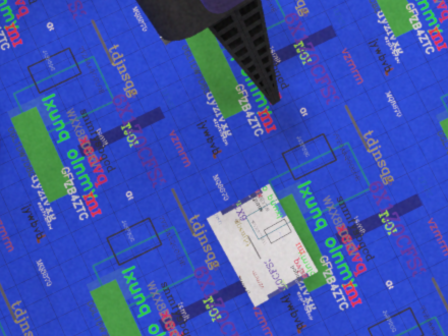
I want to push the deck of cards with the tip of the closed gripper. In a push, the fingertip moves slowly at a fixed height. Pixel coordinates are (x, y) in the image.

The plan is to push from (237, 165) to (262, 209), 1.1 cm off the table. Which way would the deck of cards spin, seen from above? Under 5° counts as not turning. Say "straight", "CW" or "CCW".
CW
